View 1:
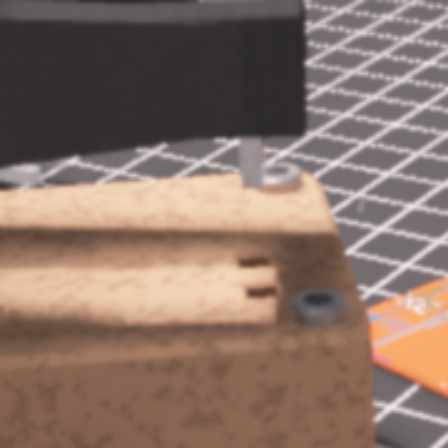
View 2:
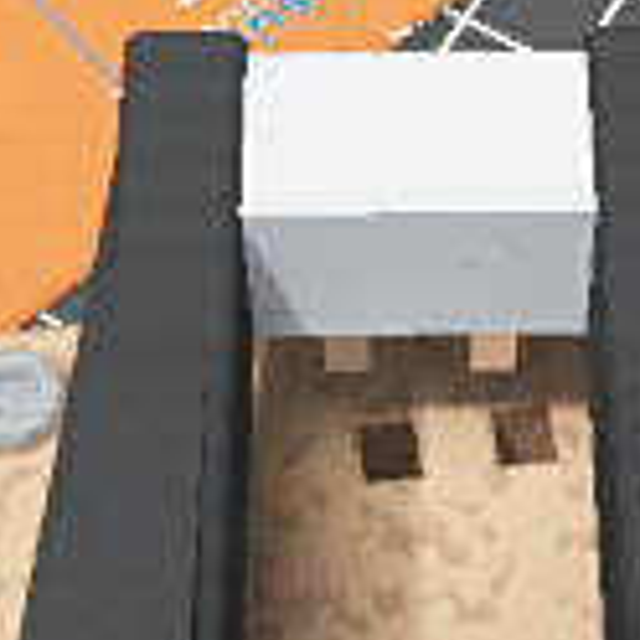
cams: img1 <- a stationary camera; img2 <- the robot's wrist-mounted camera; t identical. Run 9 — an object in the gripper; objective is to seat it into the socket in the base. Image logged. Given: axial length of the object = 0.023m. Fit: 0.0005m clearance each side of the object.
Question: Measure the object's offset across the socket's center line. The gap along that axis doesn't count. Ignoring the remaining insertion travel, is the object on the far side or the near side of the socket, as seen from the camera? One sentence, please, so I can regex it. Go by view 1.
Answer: It is on the far side.
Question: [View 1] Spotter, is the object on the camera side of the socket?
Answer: No
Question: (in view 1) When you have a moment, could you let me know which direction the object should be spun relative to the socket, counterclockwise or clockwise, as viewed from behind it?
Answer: Counterclockwise
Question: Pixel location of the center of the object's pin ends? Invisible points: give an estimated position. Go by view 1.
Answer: (253, 172)
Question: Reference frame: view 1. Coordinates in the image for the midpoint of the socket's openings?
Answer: (258, 274)
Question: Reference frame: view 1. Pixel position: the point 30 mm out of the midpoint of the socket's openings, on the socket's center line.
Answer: (247, 21)
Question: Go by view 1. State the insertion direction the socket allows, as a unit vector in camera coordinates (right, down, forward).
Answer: [0.08, 0.94, 0.34]
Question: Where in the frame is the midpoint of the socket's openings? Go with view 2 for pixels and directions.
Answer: (457, 439)
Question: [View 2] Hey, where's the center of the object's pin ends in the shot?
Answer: (419, 350)
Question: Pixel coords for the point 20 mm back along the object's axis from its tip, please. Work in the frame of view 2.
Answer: (417, 162)
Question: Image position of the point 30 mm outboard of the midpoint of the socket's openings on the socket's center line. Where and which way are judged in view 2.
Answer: (471, 174)
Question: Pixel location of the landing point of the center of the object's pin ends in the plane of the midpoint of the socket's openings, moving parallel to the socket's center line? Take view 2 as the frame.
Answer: (417, 442)
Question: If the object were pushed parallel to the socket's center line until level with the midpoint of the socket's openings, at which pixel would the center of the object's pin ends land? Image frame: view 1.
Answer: (257, 266)
